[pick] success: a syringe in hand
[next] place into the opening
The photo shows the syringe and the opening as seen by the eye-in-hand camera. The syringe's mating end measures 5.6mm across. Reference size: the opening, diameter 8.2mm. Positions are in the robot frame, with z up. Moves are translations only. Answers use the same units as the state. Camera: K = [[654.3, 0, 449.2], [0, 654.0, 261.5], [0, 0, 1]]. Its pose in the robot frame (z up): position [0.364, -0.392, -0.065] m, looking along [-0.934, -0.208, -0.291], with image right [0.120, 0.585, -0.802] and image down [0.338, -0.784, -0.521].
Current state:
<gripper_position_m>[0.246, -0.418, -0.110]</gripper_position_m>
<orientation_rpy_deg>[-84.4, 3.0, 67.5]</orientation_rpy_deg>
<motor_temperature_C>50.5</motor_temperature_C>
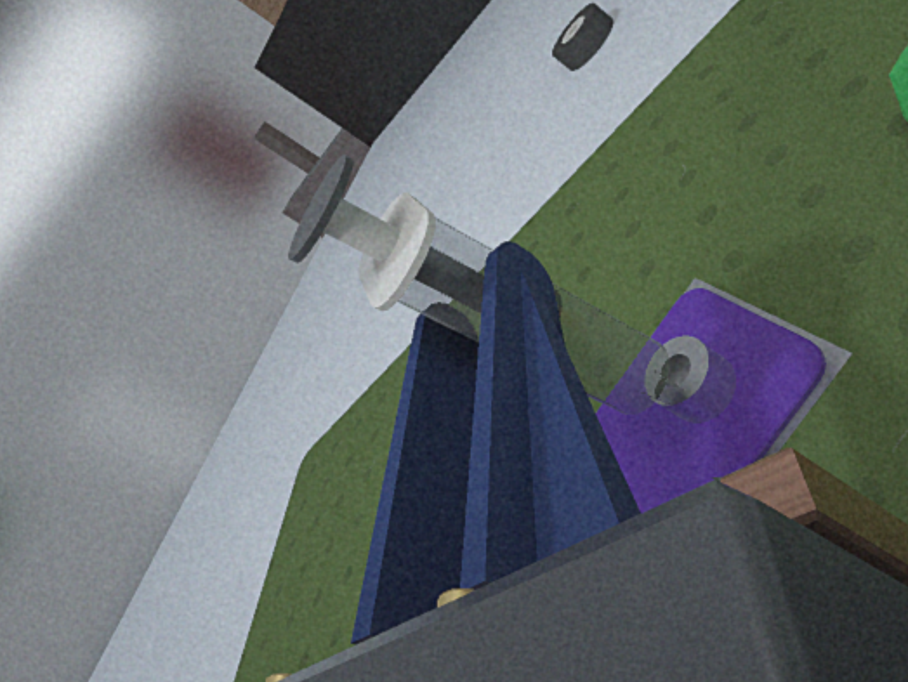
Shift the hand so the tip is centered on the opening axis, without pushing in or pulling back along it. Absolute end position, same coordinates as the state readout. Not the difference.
[0.240, -0.414, -0.109]

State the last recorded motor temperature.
50.5 C

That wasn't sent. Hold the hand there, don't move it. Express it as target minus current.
[0.000, 0.000, 0.000]
